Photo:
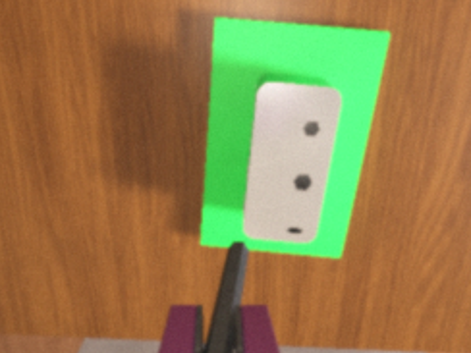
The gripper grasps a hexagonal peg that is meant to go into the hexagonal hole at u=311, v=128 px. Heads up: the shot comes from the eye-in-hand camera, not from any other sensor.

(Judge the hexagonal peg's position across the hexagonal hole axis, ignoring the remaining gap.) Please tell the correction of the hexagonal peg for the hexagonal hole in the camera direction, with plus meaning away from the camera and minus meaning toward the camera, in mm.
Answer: -12.3 mm
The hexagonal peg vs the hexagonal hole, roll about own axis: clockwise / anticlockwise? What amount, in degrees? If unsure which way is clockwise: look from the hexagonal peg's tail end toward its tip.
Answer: Unclear from this view: probably between 8° clockwise and 23° anticlockwise. A closer look or another angle would help.
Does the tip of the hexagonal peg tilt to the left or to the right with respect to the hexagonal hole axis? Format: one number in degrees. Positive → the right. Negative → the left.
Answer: 4
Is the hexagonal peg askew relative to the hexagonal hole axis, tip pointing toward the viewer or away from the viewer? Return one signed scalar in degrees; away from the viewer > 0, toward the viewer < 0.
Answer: 1
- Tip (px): (238, 248)
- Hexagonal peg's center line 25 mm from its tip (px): (230, 289)
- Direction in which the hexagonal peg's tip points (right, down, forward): [0.13, -0.44, 0.89]
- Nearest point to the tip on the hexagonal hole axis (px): (343, 194)
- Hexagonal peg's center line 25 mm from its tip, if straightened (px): (236, 290)
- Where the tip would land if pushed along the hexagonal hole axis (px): (242, 167)
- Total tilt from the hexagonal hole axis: 4°
